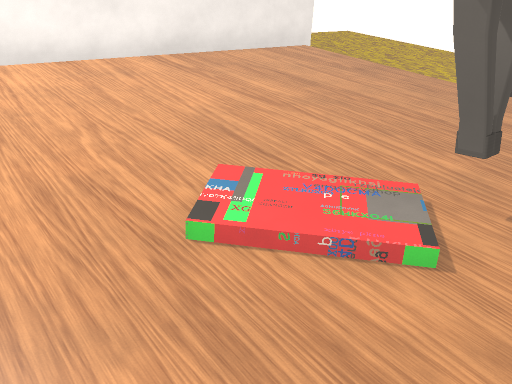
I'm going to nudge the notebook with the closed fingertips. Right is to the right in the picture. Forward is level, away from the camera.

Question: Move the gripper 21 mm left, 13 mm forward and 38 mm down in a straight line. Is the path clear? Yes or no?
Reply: No
